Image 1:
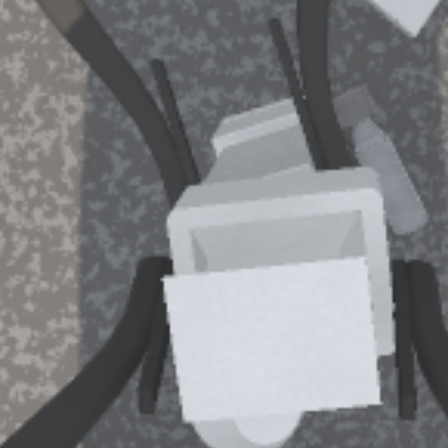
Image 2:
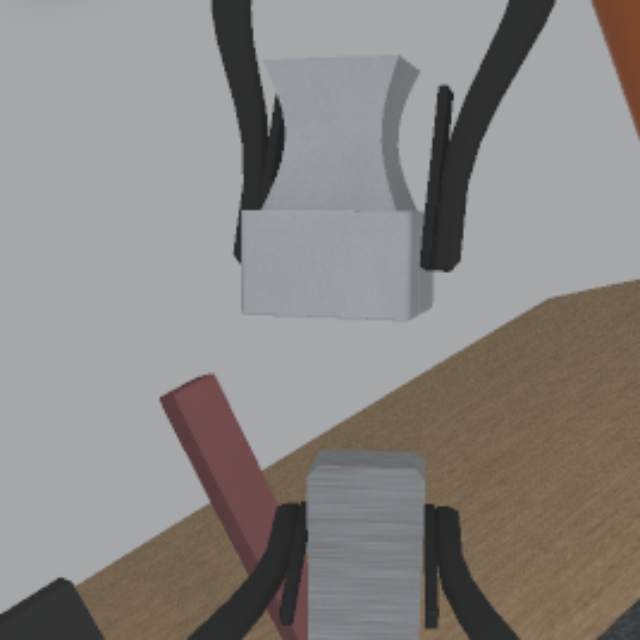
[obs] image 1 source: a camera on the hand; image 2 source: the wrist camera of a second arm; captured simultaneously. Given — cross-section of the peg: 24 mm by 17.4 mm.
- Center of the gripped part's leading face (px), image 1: [288, 252]
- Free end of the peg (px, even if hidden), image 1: [264, 222]
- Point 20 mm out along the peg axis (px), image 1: [258, 247]
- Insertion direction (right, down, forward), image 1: [0.05, -0.22, 0.97]
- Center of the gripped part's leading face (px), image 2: [340, 310]
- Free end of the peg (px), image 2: [368, 458]
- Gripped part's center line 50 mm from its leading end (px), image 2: [343, 66]
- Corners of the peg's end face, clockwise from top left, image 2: [324, 449], [416, 452], [415, 468], [318, 465]
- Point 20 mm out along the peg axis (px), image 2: [370, 364]
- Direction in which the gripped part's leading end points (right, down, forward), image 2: [-0.02, 0.96, 0.29]
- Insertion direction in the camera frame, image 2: [-0.02, 0.96, 0.28]
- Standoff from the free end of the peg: 31.2 mm
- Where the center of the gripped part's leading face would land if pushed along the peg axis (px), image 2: [339, 457]
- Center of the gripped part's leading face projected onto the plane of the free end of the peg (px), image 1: [294, 213]
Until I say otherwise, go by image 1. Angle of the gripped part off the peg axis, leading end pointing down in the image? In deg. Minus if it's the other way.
0.6
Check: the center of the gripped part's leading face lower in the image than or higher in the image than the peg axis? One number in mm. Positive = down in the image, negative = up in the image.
-2.0
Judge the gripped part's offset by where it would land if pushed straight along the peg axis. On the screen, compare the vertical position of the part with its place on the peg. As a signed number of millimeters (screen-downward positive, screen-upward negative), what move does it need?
+2.0 mm
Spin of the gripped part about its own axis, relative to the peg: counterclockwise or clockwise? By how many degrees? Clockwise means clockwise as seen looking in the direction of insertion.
Clockwise, 11.0 degrees
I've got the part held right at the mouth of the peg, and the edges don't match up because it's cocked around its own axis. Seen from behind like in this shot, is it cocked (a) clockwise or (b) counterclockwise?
a
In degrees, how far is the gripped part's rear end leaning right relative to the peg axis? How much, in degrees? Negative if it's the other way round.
-0.2
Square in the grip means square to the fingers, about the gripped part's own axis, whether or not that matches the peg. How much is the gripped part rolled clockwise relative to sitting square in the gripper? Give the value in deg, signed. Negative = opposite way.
-7.3
